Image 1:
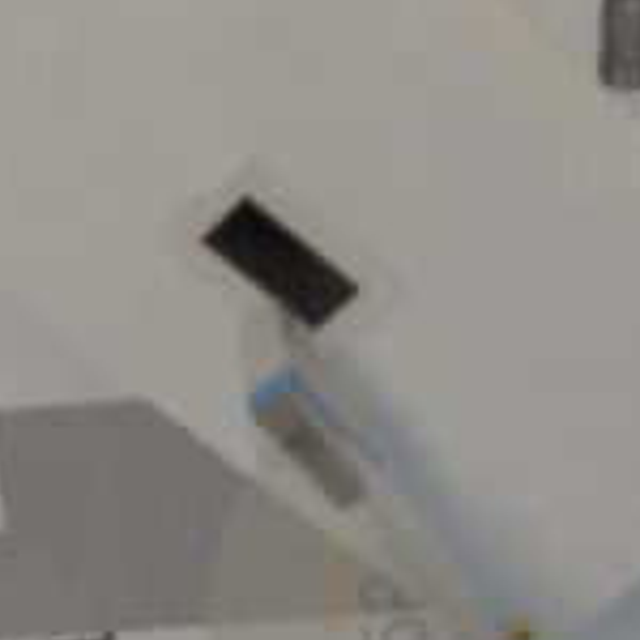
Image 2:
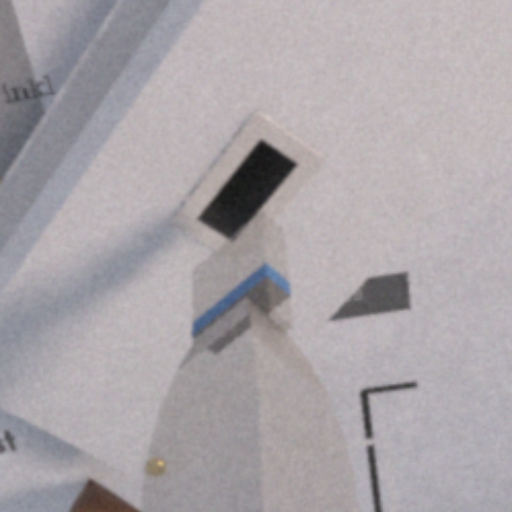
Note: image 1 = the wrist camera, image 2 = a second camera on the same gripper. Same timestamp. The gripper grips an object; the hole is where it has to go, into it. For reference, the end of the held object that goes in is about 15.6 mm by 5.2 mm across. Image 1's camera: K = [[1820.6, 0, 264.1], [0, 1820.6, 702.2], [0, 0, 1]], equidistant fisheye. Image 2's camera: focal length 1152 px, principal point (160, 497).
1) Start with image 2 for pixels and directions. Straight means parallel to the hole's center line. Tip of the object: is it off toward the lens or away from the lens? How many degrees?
Toward the lens, 3°

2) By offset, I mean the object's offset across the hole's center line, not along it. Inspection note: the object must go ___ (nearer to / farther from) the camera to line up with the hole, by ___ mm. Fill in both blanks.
Nearer to, 1.0 mm

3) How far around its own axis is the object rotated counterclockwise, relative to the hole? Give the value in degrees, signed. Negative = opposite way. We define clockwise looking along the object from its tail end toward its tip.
-9

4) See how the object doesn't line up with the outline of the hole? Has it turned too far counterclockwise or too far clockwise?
clockwise

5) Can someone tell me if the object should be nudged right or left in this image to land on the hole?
It should be nudged right.

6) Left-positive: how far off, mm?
1.6 mm

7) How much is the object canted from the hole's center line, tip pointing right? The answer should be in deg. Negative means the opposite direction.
-1

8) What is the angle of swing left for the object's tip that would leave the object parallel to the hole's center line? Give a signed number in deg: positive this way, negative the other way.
-1

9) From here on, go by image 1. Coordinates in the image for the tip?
(298, 355)

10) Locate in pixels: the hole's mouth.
(281, 265)

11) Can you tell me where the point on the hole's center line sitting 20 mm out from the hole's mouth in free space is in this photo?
(292, 360)

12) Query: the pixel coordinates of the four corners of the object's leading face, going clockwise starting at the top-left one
(236, 322), (274, 295), (357, 388), (320, 413)

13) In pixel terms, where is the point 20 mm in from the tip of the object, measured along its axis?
(321, 464)

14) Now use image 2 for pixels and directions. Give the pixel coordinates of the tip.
(237, 249)

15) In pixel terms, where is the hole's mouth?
(246, 192)

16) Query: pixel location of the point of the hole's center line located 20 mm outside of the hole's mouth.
(247, 255)

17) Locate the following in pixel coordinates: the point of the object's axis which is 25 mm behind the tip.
(241, 347)

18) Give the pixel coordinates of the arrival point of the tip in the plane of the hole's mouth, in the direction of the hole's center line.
(237, 197)

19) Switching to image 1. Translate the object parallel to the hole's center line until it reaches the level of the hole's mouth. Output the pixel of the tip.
(288, 277)
